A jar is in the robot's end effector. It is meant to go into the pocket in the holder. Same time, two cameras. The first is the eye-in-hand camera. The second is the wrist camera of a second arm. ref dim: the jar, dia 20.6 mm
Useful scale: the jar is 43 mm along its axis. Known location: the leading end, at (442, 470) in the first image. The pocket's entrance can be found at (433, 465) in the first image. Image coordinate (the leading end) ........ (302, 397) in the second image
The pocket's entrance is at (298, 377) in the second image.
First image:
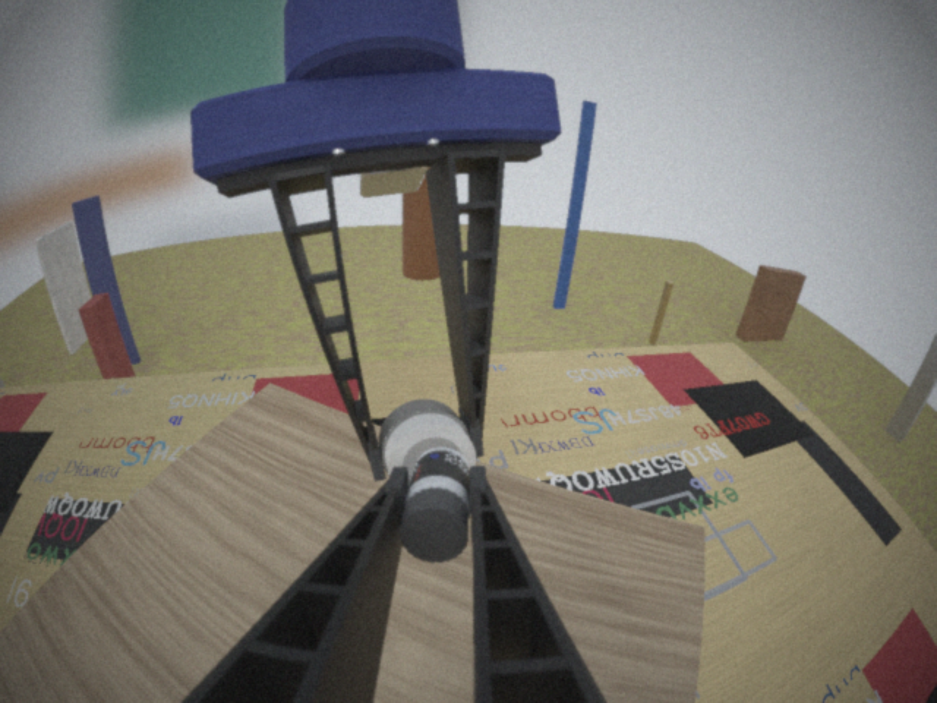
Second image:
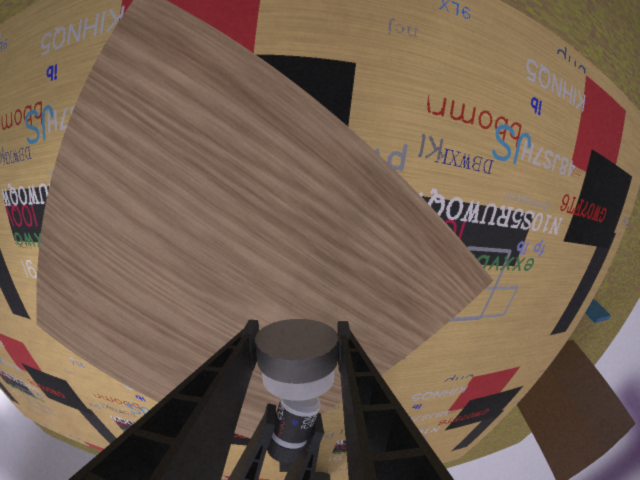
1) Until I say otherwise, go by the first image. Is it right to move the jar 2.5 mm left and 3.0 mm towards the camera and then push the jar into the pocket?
No. That move goes the wrong way. Swing the jar's back end 14° right and 11° away from the camera, pivoting on its leading end. Shift the jar 2.5 mm left and 3.0 mm away from the camera. Then slide it straight in.
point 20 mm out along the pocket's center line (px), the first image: (445, 492)
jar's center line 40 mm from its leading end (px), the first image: (434, 530)
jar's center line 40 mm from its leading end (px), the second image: (284, 448)
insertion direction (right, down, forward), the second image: [0.00, -0.98, -0.22]
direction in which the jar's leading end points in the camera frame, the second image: [0.28, -0.96, -0.08]
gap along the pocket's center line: 10.7 mm
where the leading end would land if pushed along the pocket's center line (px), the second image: (301, 381)
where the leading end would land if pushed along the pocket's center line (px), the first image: (436, 456)
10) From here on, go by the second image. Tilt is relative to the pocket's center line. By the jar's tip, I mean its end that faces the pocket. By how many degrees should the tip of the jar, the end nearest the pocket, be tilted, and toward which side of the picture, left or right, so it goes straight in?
17° to the left
